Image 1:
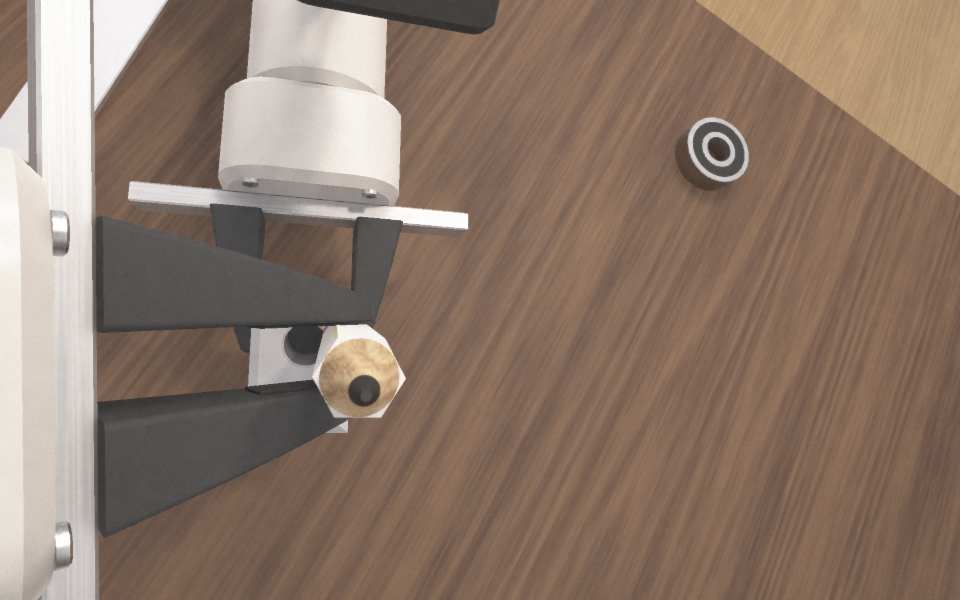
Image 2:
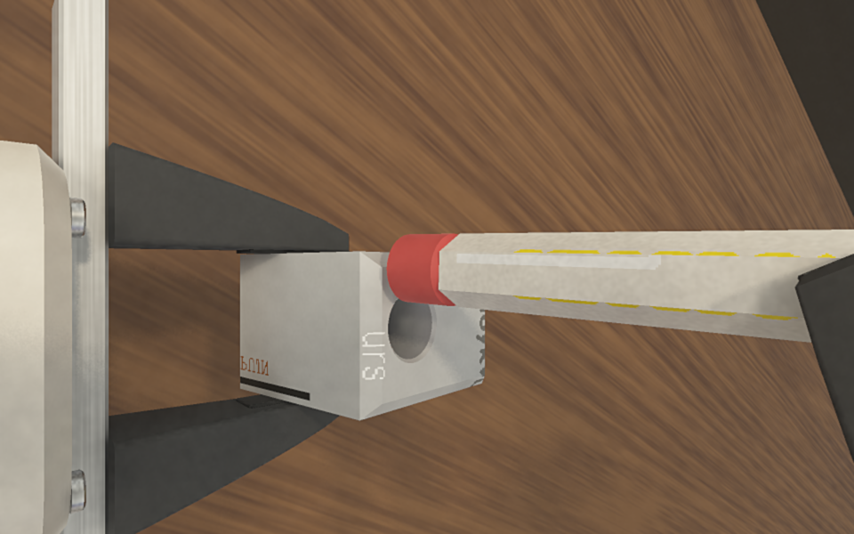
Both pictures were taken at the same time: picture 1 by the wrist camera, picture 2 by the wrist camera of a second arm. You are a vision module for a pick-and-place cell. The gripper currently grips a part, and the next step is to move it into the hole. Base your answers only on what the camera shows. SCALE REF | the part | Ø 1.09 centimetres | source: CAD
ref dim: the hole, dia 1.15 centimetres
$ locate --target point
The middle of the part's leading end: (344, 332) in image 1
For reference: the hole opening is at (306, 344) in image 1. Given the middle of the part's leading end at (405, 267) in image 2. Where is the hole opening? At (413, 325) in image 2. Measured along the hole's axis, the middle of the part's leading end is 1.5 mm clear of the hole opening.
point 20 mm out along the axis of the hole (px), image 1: (305, 352)
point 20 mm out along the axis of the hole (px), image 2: (517, 335)
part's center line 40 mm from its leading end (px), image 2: (665, 279)
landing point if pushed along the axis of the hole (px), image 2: (398, 267)
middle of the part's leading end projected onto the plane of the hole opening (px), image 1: (343, 332)

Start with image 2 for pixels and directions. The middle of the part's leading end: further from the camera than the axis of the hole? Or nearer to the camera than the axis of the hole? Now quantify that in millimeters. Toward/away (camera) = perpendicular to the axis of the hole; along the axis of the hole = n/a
nearer, 4 mm

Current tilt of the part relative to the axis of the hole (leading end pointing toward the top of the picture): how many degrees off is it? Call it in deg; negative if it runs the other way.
2

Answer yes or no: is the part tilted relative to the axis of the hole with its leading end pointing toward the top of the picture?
yes

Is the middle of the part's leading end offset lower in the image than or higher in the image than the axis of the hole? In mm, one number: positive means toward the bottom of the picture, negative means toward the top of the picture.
-9
